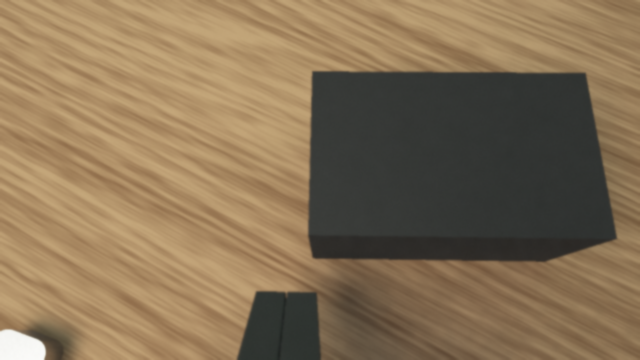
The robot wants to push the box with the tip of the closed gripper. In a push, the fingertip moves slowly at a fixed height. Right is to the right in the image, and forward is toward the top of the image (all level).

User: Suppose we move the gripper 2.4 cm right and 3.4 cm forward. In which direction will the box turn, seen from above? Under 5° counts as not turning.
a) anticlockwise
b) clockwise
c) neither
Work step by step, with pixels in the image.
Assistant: The push goes from [287, 312] to [377, 184].
In the image, it goes mostly up.
The center of mass is at [437, 173]. Projected to the push's height, it's at [446, 160].
The push's line passes left of the center of mass.
Pushing up, left of the center of mass, turns it clockwise.
Answer: b

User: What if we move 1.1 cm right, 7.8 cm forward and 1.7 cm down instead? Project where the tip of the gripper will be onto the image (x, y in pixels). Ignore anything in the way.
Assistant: [327, 76]
